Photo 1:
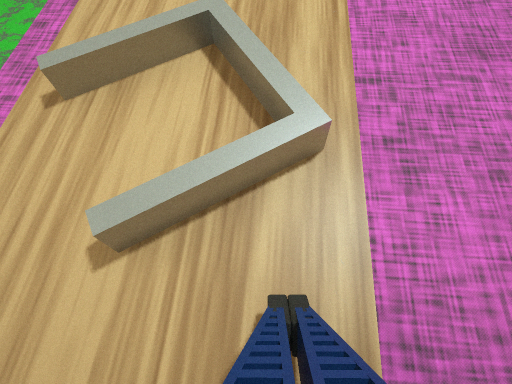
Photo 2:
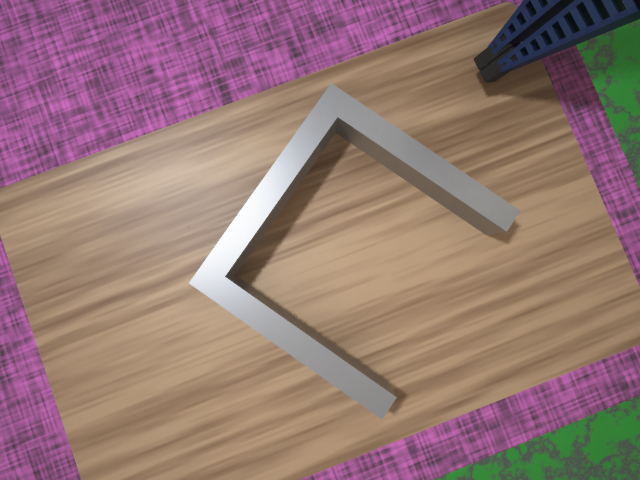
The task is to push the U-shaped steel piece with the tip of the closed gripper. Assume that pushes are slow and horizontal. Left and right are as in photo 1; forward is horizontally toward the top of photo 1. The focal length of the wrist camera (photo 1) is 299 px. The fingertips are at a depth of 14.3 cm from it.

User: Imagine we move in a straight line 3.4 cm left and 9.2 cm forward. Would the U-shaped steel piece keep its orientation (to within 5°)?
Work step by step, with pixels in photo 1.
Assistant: The push goes from (287, 309) to (224, 152).
In photo 1, it goes mostly up.
The center of mass is at (201, 91).
The push's line passes through the center of mass.
Pushing up, through the center of mass, slides it with almost no turn.
Answer: Yes
